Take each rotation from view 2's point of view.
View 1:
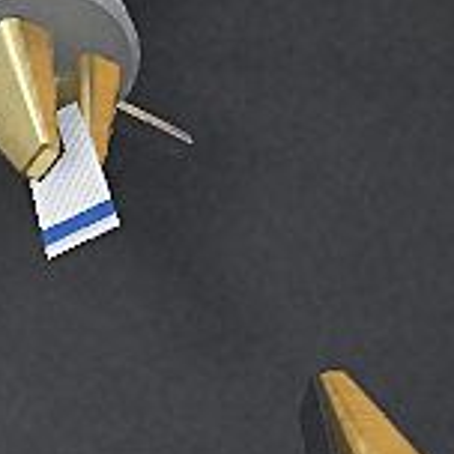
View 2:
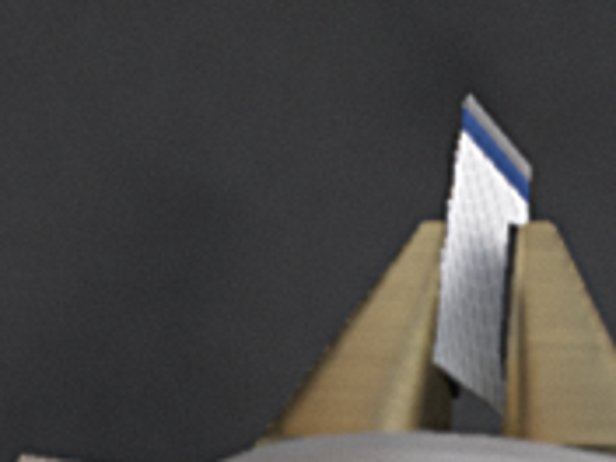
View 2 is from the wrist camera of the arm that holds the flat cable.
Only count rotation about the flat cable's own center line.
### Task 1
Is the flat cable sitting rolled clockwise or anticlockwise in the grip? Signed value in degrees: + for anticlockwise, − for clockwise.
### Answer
29.5

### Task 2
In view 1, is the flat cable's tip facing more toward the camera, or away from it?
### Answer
toward
